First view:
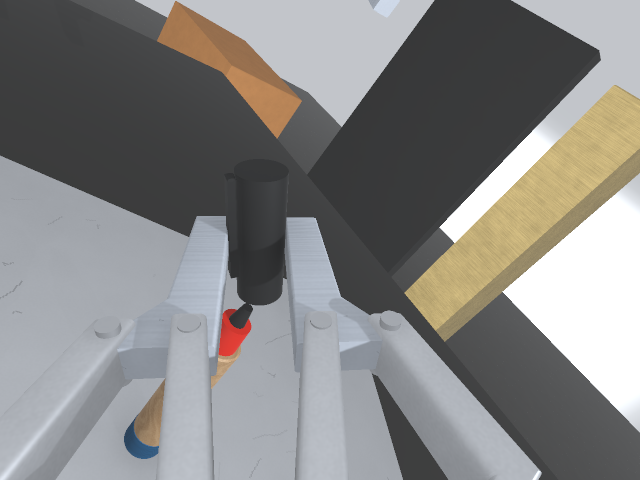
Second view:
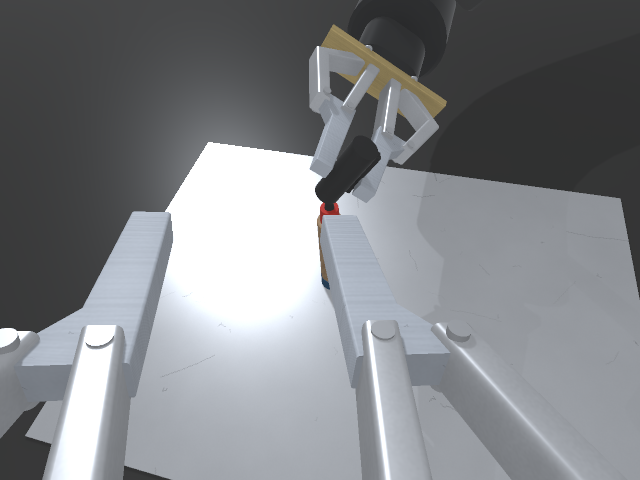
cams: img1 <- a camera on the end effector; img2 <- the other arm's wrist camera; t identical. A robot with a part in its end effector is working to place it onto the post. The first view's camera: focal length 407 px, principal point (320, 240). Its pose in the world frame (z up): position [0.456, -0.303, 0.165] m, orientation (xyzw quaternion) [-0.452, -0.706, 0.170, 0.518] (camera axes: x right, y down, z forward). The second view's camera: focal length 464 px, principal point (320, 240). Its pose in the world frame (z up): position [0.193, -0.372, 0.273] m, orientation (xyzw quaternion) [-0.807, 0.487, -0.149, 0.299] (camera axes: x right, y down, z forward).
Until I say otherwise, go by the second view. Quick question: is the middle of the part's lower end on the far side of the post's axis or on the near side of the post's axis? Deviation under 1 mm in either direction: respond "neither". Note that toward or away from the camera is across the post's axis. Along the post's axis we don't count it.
near side
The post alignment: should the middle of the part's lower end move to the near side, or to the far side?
far side
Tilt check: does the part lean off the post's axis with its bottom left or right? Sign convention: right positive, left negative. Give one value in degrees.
-29
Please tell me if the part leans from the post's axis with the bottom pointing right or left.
left
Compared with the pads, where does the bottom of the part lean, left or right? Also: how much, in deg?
0°
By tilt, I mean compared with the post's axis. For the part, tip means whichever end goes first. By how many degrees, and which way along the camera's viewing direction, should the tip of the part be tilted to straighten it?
10° toward the camera
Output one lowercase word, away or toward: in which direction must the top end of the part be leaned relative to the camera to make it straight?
away
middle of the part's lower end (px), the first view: (259, 290)
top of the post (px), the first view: (248, 307)
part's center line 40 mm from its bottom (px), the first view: (261, 177)
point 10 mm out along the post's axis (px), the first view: (264, 286)
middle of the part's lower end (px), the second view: (326, 193)
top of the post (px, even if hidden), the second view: (328, 198)
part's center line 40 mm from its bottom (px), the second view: (363, 150)
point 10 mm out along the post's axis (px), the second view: (328, 186)
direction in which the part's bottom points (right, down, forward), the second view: [-0.44, 0.45, 0.78]
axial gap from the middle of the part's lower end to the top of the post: 6.3 mm
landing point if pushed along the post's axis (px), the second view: (326, 201)
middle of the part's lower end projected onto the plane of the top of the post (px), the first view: (249, 303)
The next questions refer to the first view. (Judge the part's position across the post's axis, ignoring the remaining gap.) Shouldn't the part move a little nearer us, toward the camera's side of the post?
Yes
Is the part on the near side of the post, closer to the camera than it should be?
No
